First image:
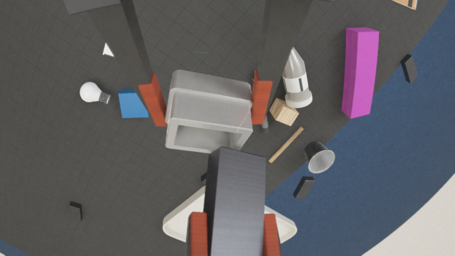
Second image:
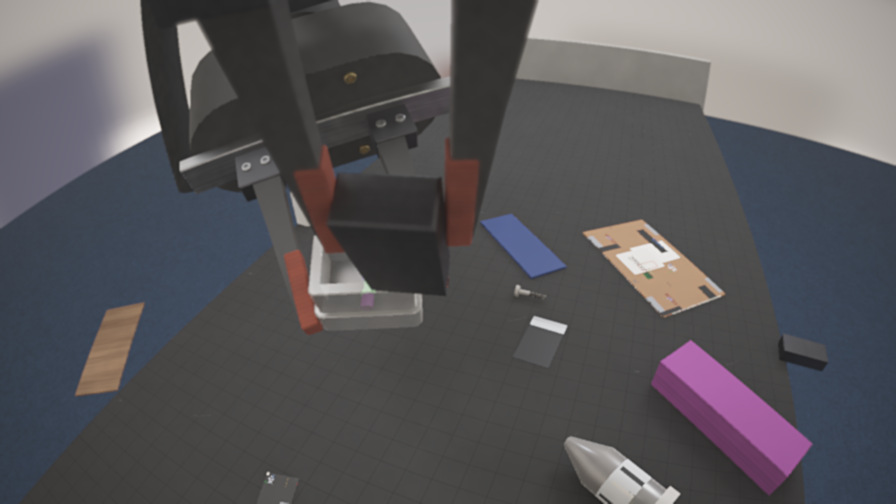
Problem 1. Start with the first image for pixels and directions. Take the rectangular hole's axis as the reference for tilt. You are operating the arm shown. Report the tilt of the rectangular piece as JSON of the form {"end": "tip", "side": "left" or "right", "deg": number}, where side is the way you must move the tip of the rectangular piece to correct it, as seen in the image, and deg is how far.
{"end": "tip", "side": "left", "deg": 7}
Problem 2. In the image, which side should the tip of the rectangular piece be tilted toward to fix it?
Left
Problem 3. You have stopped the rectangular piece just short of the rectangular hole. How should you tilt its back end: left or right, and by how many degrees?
Right, 7°
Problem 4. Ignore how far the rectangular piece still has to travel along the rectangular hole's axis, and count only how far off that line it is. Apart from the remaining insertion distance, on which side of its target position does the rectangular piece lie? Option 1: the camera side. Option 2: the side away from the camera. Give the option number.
2
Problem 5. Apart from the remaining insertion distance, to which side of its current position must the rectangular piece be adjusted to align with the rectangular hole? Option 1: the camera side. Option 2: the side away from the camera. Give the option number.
1
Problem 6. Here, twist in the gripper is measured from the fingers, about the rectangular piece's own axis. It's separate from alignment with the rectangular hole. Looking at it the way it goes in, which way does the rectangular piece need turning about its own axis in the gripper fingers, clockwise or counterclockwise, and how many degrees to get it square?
9° counterclockwise
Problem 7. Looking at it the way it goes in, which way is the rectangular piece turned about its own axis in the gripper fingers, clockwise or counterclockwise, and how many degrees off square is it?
9° clockwise
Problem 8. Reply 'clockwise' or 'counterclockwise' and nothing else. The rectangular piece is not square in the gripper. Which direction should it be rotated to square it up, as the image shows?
counterclockwise
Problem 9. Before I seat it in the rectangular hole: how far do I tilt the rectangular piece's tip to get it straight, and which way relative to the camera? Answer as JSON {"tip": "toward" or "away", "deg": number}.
{"tip": "away", "deg": 9}
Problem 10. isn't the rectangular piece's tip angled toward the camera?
yes
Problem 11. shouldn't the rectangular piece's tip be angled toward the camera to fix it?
no
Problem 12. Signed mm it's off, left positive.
-12 mm
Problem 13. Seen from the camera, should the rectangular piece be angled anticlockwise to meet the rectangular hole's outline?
Yes
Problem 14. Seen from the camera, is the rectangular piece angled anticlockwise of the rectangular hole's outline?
No
